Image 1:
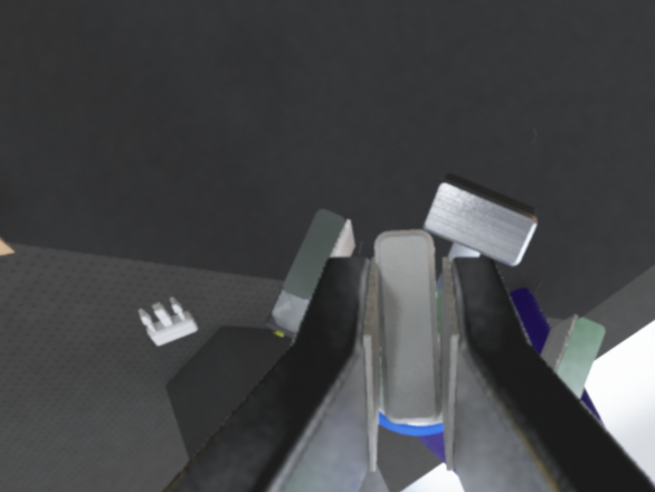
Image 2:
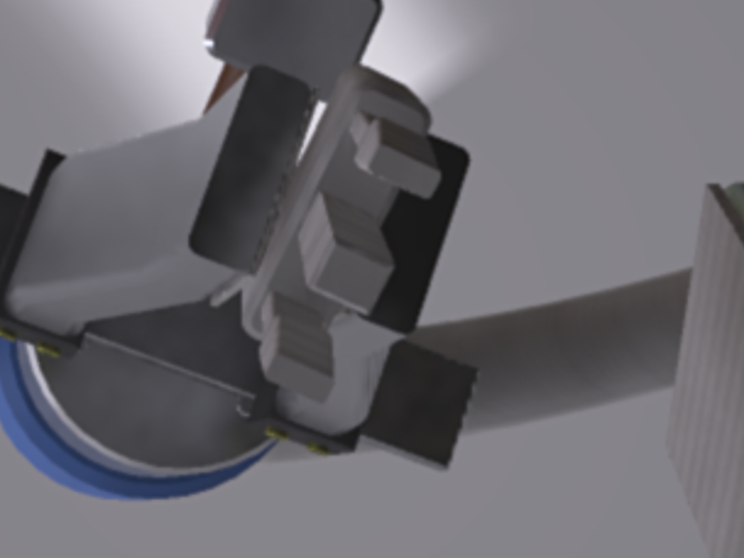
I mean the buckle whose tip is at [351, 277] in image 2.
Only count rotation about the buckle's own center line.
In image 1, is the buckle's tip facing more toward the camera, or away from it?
Away
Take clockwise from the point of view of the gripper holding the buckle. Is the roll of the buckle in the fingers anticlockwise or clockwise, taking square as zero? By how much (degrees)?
3° anticlockwise
